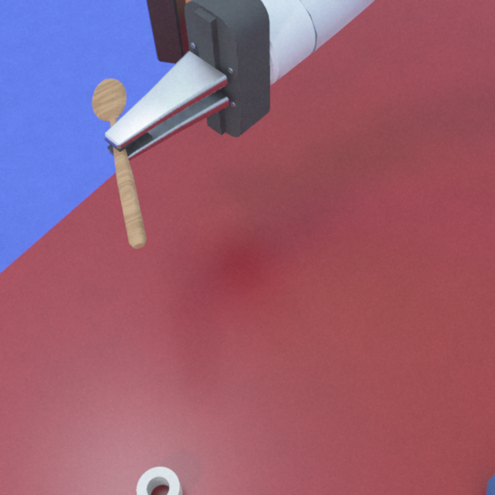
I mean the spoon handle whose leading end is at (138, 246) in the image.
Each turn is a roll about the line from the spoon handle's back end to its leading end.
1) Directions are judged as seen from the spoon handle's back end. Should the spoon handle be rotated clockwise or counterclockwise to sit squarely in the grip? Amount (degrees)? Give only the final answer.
counterclockwise, 17°

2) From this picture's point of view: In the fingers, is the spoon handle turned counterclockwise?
yes

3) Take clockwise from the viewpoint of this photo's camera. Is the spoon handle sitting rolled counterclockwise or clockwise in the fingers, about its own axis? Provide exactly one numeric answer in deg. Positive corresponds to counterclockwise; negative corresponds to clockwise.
+17
